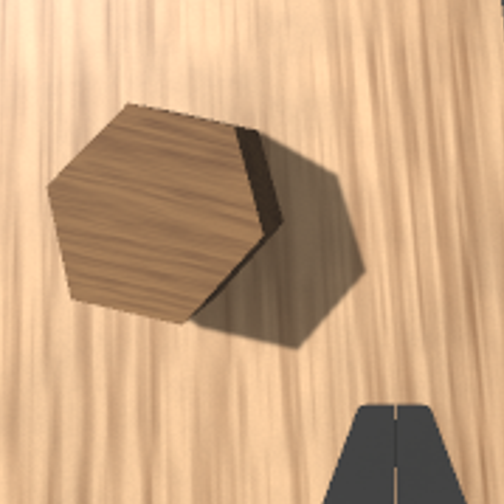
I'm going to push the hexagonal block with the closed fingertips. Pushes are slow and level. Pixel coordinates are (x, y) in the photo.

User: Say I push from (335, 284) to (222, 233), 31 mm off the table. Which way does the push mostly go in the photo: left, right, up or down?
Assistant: left

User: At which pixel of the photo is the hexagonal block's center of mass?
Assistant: (174, 205)

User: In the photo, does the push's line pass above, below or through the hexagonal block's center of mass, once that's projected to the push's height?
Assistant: Through it

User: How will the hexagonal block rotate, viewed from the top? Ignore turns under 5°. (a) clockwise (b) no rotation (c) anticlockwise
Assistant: b
